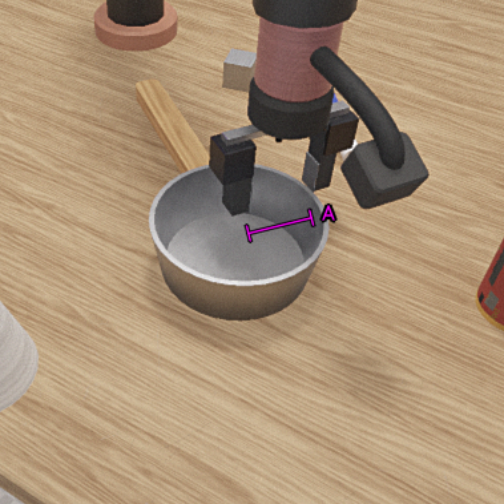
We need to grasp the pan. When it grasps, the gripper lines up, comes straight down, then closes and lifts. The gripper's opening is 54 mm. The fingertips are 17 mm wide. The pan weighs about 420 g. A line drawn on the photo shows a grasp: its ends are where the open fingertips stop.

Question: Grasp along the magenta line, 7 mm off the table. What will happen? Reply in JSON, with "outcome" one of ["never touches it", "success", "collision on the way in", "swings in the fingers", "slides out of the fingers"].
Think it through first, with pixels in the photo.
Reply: Open fingertips: (248, 233) and (311, 217)
Way in: clear.
The fingers overlap it by 39 mm from their tips.
Width at the pads: 16 mm
Once gripped, the pads press on it about 20° from head-on.
Weight: about 420 g
Center of mass: (229, 236), 55 mm horizontally from the middle of where it's gripped
That's more twist than the pads can resist.
Answer: {"outcome": "swings in the fingers"}
